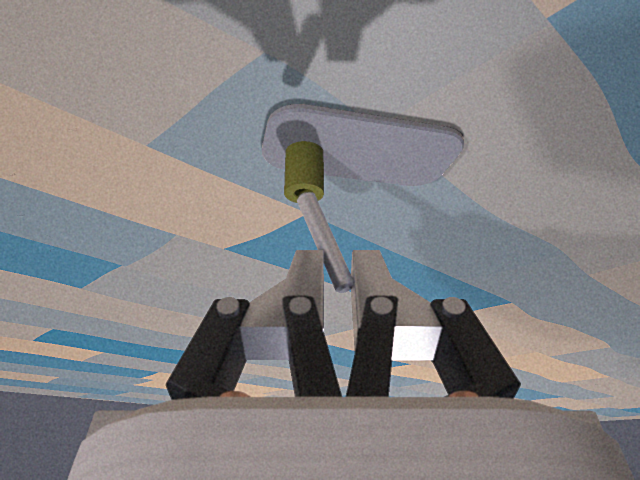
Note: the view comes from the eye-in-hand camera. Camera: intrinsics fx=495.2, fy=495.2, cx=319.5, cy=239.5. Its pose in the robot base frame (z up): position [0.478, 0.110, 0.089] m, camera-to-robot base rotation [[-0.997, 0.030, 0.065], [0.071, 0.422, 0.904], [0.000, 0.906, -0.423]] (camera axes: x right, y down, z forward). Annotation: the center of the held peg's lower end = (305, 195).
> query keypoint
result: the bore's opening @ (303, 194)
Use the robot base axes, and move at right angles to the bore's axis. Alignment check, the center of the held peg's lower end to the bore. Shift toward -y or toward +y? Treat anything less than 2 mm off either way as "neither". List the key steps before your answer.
Move to the right ≈ -0.3 mm, along [-0.99, 0.11, 0.00]
Move further from the camera ≈ 10.9 mm, along [0.11, 0.99, 0.00]
y: -0.3 × 0.11 + 10.9 × 0.99 = 10.8 mm
=> +y
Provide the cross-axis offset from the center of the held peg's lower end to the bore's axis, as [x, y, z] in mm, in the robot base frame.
[1.5, 10.8, 0.0]
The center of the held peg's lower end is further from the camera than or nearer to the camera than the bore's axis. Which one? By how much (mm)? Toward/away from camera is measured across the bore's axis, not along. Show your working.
Leading end at (305, 195), bore at (303, 194)
Gap along the axis ≈ 6.8 mm
Pushed straight in, it lands at (305, 173)
Its miss has a component of 20.5 px nearer to the camera
Scale that way ≈ 1.89 px/mm
Offset = 20.5 / 1.89 = 10.8 mm
=> 10.8 mm nearer
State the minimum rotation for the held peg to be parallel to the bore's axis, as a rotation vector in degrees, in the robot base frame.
[2, 21, 0]
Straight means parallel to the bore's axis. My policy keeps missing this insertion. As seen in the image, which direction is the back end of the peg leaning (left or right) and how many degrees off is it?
Right, 22 degrees
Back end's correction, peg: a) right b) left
b
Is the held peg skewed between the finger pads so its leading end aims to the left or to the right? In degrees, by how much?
22° left
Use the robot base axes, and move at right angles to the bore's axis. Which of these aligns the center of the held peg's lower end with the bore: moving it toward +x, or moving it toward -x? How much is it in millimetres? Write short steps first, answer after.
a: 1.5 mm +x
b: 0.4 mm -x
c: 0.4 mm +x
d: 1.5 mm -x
Move to the right ≈ -0.3 mm, along [-0.99, 0.11, 0.00]
Move further from the camera ≈ 10.9 mm, along [0.11, 0.99, 0.00]
x: -0.3 × -0.99 + 10.9 × 0.11 = 1.5 mm
=> a
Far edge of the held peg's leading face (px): (304, 199)
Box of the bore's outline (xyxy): [294, 189, 313, 198]
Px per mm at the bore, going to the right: 3.5
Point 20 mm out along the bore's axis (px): (302, 258)
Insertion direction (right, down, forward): [0.00, -0.91, 0.42]
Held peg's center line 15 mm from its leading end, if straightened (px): (304, 248)
